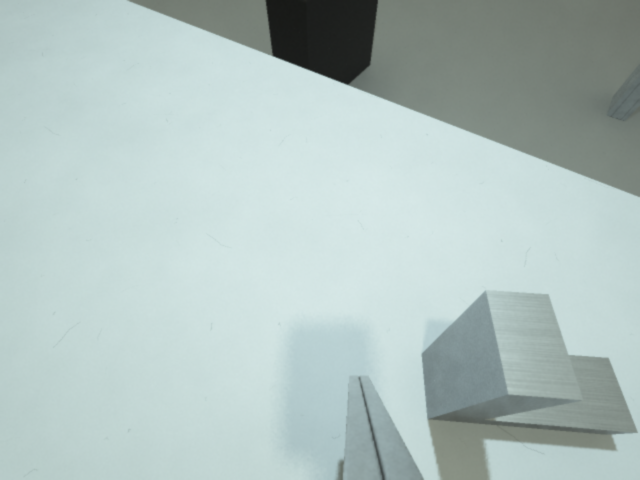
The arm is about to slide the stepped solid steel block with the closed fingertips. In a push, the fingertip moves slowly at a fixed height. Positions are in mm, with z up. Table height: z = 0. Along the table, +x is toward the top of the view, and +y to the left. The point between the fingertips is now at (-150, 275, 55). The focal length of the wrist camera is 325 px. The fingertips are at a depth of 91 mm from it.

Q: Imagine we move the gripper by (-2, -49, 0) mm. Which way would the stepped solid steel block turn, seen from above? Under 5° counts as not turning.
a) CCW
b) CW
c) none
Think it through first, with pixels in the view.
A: The push goes from (358, 386) to (538, 394).
In the view, it goes mostly right.
The center of mass is at (504, 379). Projected to the push's height, it's at (554, 359).
The push's line passes below the center of mass.
Pushing right, below the center of mass, turns it counterclockwise.
Answer: a

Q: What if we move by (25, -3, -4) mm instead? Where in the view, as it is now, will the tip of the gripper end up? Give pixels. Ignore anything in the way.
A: (361, 307)

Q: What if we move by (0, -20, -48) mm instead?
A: (396, 406)
